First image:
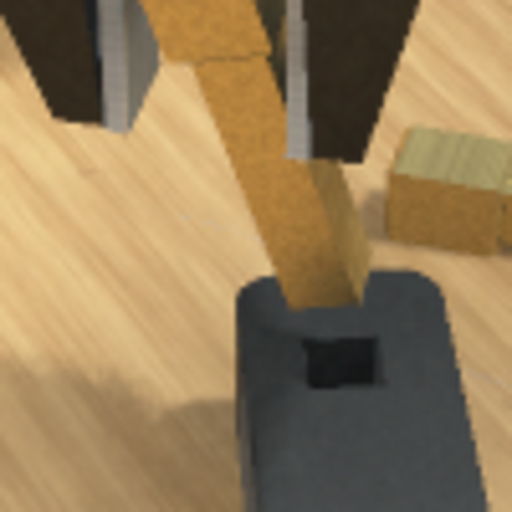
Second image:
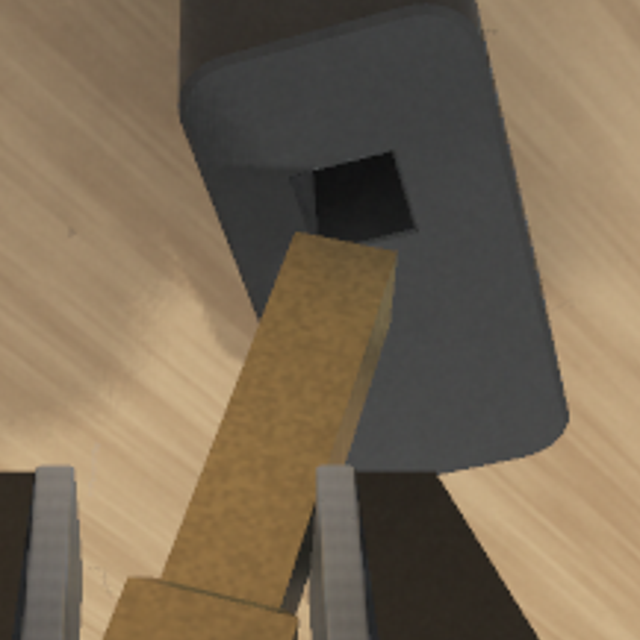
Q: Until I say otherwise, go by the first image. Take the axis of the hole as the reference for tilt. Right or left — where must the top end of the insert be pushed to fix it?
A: It must be pushed to the right.

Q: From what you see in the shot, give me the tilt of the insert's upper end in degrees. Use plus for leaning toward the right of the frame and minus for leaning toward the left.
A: -17°

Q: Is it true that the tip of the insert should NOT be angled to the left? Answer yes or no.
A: no

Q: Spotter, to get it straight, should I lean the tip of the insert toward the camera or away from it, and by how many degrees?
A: Toward the camera, 2°

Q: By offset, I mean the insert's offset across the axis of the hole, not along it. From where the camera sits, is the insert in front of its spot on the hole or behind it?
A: behind

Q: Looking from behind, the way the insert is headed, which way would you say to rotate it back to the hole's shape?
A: Counterclockwise.

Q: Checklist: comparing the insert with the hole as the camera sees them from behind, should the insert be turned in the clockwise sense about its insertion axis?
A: No

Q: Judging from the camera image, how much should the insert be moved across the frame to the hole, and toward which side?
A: 1.3 mm toward the right

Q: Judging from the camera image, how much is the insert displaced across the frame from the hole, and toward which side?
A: 1.3 mm toward the left
